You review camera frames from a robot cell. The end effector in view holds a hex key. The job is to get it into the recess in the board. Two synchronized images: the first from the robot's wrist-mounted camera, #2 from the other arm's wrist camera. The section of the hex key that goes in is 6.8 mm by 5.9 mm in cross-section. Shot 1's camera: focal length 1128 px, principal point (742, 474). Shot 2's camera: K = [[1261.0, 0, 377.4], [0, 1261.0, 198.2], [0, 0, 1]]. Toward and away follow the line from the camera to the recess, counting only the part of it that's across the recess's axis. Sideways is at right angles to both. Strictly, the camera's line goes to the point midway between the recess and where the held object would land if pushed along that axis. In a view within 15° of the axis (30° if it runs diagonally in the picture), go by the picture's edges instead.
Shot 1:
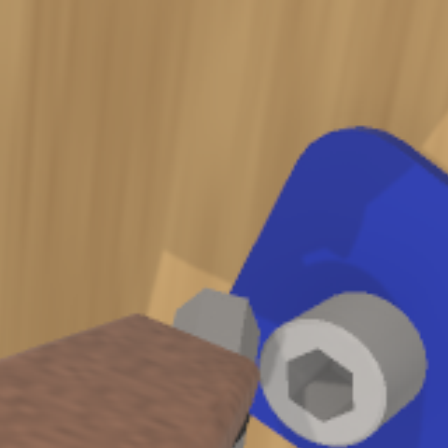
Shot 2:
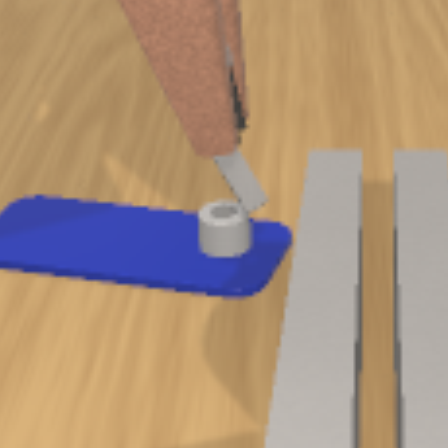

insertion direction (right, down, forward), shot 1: [0.17, -0.42, 0.89]
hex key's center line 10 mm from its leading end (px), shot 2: (235, 170)
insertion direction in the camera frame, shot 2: [0.00, 0.89, 0.45]
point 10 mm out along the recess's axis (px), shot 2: (221, 174)
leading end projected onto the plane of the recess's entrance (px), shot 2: (257, 219)
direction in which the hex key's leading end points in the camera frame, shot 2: [0.46, 0.82, 0.34]
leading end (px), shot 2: (256, 205)
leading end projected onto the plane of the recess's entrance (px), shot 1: (244, 306)
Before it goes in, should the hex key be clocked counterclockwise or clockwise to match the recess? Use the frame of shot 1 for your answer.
clockwise
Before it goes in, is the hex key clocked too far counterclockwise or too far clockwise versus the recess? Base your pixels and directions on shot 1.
counterclockwise
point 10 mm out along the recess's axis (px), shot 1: (260, 427)
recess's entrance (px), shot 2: (223, 211)
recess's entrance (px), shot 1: (320, 385)
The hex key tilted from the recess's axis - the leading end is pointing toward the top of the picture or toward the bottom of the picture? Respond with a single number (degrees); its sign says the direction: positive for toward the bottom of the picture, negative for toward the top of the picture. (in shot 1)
-24
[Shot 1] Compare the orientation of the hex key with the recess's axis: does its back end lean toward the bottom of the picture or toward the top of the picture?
down
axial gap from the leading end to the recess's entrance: 4 mm
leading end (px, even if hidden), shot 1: (219, 319)
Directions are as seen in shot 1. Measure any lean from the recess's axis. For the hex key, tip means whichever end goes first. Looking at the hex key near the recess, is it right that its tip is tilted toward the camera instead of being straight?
No
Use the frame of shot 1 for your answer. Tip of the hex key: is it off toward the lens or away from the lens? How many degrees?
Away from the lens, 14°
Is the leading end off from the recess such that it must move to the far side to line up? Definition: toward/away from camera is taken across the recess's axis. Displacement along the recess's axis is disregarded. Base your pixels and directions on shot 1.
no
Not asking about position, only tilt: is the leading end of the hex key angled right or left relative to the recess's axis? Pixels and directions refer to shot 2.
right
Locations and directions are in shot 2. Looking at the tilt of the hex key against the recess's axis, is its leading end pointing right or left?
right
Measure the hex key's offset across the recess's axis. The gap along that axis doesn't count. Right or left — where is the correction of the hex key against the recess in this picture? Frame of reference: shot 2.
Left
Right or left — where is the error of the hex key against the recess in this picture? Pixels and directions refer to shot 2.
Right
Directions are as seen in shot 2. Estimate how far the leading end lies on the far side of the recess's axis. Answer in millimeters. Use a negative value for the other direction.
-5
